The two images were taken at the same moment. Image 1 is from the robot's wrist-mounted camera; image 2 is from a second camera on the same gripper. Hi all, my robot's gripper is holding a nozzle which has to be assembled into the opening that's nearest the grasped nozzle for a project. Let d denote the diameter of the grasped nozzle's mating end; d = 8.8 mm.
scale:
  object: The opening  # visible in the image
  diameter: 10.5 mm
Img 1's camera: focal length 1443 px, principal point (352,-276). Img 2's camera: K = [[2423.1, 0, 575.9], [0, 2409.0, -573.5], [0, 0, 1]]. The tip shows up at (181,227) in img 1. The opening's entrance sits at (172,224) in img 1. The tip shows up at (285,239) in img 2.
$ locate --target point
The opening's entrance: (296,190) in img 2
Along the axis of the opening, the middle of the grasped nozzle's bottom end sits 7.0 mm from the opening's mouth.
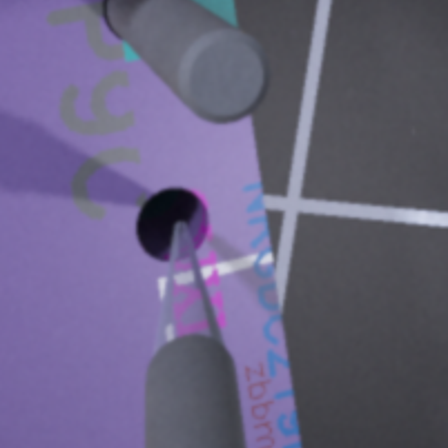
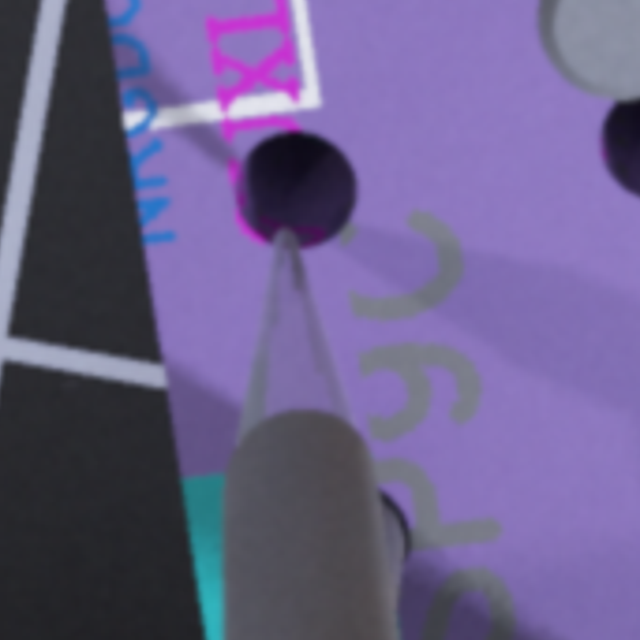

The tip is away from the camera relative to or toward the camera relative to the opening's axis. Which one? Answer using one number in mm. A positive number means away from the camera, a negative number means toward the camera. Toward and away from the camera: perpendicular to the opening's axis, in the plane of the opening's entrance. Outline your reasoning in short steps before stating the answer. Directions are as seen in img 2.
Img 2: tip at (285,239), opening at (296,190)
Img 1: tip at (181,227), opening at (172,224)
Let g be the gap along the axis, d the offset away from img 2's camera, and s the offset to the right in img 2
s ≈ 0.3 mm
In img 2 it looks 3.9 mm out along the axis: 0.39 g + 0.92 d = 3.9
In img 1 it looks 1.0 mm out along the axis: 0.3 g - 0.64 d - 0.7 s = 1.0
Solving: g = 6.9 mm, d = 1.3 mm
So: 1.3
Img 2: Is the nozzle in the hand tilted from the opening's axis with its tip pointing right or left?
left
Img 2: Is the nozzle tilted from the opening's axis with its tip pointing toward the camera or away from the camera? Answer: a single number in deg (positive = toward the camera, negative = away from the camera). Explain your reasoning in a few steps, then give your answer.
Tip at (285,239)
50 mm back along its center line: (302,514)
If it were straight, that would be at (182,578)
The difference has a component of 89.2 px toward the camera
At about 15.54 px/mm, that's 89.2 / 15.54 = 5.7 mm
Its tail end leans asin(5.7 / 50) = 7° that way, so its tip points away from the camera
So: -7
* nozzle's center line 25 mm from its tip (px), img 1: (186,300)
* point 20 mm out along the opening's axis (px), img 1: (198,265)
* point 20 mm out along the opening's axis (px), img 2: (264,293)
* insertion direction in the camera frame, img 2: [0.01, -0.08, 1.00]
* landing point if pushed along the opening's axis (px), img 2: (295,205)
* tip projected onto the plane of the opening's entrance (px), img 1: (172,215)
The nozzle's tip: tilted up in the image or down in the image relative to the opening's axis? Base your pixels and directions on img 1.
up
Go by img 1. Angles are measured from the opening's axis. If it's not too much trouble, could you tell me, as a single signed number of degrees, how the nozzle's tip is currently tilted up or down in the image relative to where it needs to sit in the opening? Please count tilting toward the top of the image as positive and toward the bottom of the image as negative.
+5°
